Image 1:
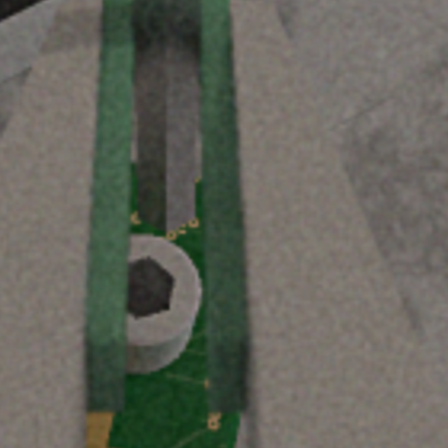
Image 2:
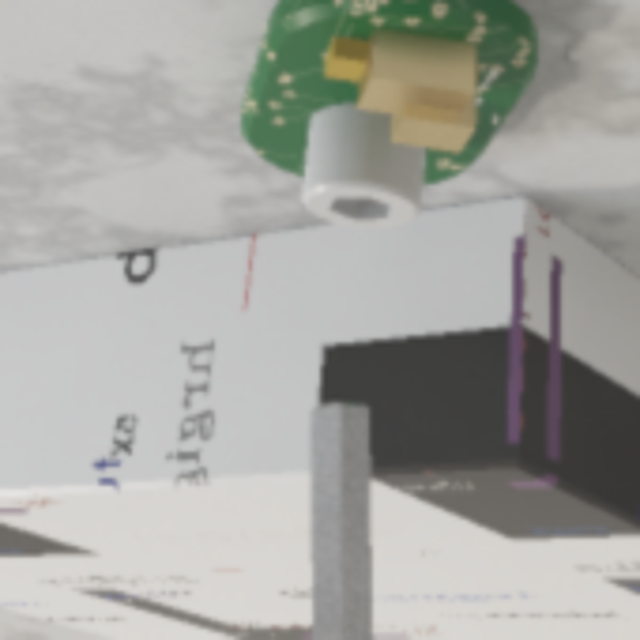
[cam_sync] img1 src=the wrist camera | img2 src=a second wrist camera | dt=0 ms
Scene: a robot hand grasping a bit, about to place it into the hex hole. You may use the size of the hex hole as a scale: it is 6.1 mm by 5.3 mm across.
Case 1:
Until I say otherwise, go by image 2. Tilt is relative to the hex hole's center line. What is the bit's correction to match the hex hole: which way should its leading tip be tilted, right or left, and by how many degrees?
Right, 5.7 degrees
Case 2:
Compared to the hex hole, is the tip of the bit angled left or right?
Left.
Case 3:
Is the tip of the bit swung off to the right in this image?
No.
